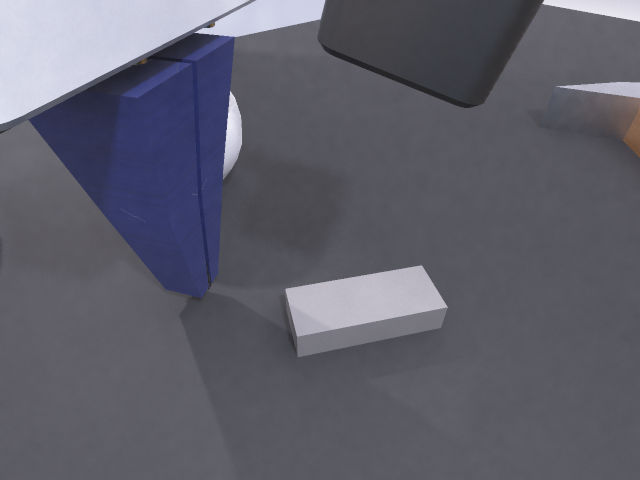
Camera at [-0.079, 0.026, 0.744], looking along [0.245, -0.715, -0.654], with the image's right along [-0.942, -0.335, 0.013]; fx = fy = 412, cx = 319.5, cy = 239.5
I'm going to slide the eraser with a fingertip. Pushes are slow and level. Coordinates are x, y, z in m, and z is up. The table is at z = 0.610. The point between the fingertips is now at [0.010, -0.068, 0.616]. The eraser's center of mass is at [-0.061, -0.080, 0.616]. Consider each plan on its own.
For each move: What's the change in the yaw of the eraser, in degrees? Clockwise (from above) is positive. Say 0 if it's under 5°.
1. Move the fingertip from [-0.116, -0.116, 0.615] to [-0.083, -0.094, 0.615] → 0
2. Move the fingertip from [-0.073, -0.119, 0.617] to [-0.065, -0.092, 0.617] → 23
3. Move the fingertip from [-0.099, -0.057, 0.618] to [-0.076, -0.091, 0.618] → -35
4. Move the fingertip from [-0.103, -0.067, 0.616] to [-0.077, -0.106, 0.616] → -47
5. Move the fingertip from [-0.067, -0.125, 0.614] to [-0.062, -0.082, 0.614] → 30
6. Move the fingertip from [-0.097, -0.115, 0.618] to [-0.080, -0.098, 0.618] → 0
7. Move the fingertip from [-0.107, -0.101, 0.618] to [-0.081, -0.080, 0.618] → 21
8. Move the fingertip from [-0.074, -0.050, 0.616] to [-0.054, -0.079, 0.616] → 30
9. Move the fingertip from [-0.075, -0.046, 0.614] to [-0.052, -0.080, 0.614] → 30
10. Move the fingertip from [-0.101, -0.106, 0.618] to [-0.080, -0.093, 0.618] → 0
